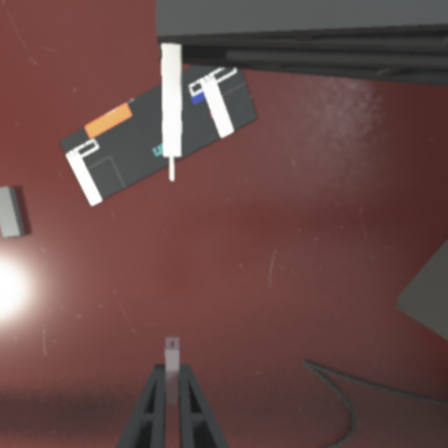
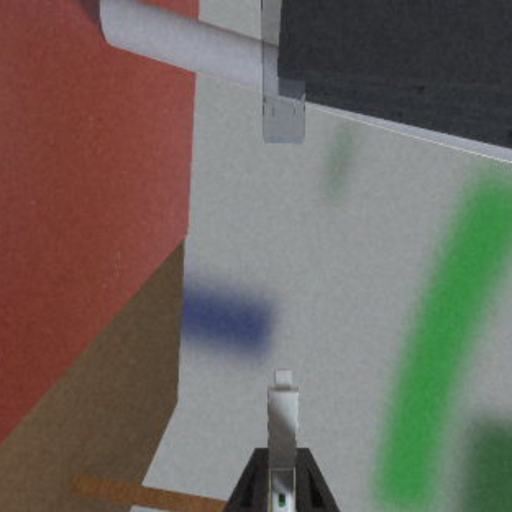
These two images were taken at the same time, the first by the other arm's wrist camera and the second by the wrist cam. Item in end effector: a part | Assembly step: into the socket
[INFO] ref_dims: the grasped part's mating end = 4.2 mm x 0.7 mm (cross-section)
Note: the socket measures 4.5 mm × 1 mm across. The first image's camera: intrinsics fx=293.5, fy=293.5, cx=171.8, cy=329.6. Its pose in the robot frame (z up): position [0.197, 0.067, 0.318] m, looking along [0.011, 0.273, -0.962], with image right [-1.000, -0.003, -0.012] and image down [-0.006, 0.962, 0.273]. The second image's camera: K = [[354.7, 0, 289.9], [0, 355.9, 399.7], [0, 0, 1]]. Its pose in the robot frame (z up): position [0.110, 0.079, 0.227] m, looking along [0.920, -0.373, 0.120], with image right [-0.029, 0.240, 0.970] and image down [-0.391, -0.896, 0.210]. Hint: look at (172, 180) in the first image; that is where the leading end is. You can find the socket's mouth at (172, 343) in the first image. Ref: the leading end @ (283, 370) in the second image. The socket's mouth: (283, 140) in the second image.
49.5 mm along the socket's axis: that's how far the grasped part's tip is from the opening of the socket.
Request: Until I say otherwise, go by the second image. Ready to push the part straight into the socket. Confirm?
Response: Yes. It's lined up and straight, so guide it straight in.
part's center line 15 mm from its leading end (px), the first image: (172, 107)
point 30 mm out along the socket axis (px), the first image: (172, 255)
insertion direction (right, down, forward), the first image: [0.00, 0.87, 0.49]
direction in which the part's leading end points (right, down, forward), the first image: [0.00, 0.88, 0.48]
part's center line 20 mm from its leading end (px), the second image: (282, 437)
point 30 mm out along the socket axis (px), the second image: (283, 292)
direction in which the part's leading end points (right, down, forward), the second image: [0.02, -0.92, -0.39]
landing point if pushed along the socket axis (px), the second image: (283, 140)
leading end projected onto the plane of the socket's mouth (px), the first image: (172, 343)
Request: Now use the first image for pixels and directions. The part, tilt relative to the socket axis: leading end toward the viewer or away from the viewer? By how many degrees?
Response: 0°
